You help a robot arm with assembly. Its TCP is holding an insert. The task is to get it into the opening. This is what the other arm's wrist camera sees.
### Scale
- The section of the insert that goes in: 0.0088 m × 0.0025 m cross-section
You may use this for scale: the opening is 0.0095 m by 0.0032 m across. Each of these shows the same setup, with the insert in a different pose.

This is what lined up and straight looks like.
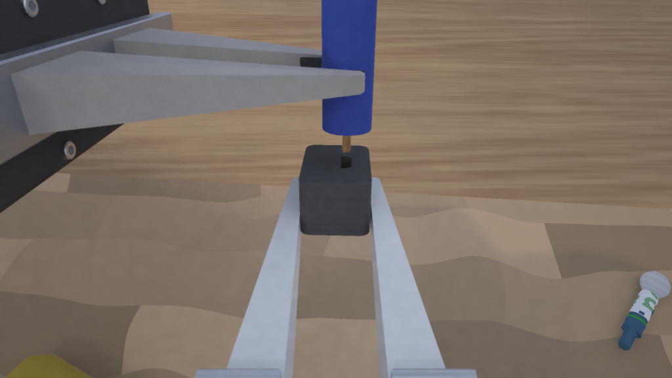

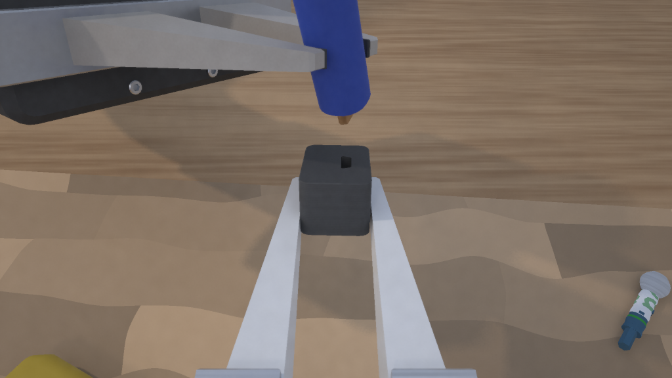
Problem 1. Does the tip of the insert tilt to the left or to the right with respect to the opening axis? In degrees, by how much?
right, 10°

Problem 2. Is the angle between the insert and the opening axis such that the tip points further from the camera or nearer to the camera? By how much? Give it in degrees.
further, 21°

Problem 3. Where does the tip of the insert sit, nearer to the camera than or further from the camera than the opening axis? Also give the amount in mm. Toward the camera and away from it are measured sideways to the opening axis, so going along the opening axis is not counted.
further, 5 mm

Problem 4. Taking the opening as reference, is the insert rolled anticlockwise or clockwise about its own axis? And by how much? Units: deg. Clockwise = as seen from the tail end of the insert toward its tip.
clockwise, 23°
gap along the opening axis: 13 mm

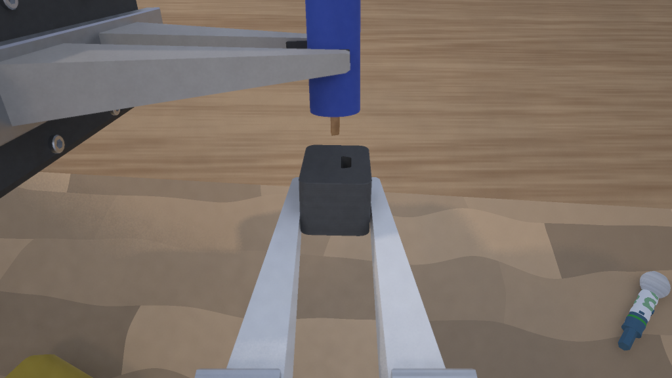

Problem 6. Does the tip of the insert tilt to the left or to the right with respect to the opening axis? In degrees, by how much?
right, 2°

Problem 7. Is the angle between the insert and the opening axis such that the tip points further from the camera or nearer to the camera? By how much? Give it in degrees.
nearer, 1°

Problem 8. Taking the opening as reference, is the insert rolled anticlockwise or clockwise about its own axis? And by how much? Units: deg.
0°
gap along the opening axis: 10 mm

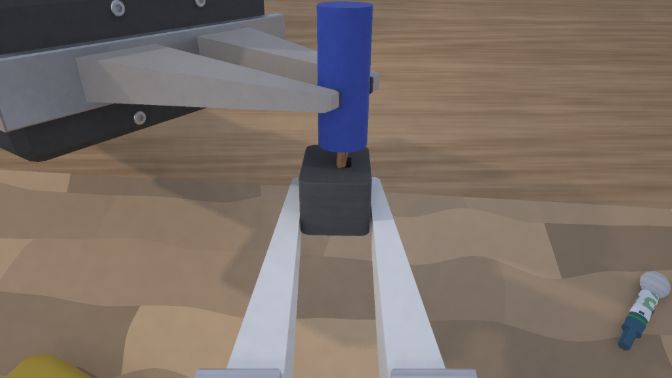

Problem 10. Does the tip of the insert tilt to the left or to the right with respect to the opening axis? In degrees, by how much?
0°

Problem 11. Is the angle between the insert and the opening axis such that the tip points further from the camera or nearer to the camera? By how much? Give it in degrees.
further, 1°

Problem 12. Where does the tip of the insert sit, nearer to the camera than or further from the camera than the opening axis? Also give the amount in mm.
nearer, 1 mm

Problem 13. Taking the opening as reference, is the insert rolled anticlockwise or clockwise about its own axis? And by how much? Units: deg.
clockwise, 5°
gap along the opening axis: 0 mm

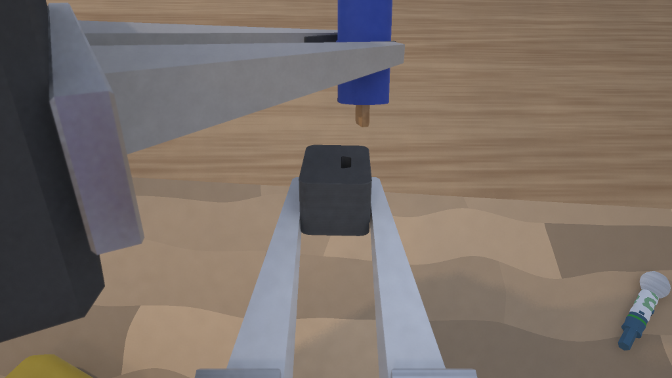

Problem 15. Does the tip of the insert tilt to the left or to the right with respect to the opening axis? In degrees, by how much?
right, 1°

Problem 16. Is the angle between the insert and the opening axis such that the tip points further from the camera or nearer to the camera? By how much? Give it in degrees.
nearer, 10°

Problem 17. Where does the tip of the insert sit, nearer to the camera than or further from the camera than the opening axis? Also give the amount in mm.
0 mm

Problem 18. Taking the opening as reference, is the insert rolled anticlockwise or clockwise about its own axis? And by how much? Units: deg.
anticlockwise, 12°
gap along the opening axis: 12 mm

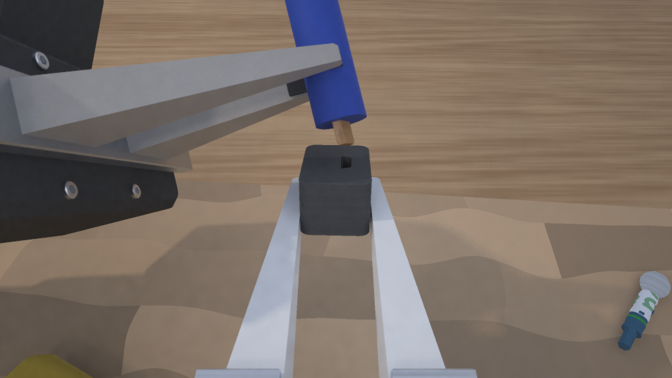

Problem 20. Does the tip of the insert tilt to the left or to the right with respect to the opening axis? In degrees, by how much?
right, 15°

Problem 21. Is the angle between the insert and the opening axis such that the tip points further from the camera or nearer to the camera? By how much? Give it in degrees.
nearer, 28°

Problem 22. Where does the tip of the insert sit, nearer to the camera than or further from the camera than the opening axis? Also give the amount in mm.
nearer, 4 mm

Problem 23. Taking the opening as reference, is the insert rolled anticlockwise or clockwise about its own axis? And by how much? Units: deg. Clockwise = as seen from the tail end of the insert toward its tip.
clockwise, 20°
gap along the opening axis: 7 mm
